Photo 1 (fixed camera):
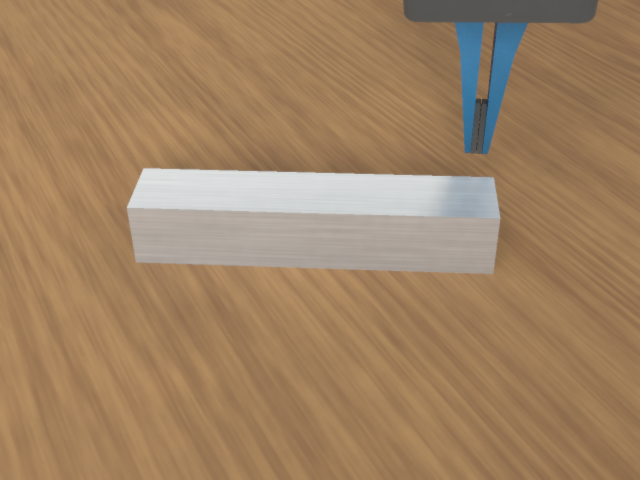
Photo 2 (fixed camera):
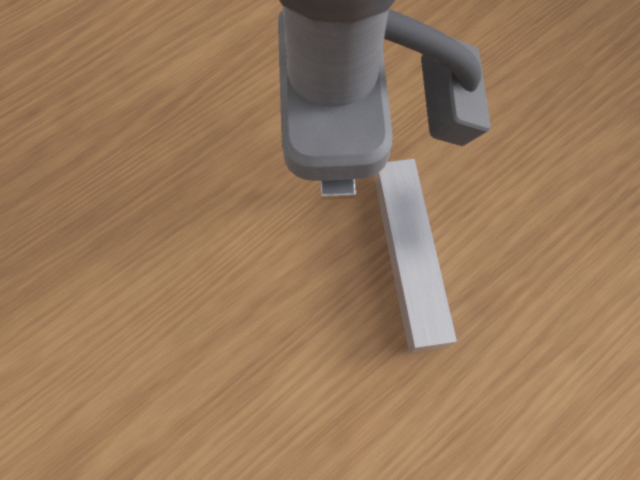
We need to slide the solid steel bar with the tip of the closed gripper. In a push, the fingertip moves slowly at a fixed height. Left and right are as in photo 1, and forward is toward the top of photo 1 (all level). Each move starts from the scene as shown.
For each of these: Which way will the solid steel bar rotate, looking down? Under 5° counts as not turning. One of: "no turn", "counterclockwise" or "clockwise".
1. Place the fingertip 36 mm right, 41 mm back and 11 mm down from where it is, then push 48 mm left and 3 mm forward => no turn
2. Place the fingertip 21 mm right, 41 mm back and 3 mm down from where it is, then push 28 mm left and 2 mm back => no turn
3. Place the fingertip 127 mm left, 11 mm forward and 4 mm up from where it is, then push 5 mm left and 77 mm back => counterclockwise
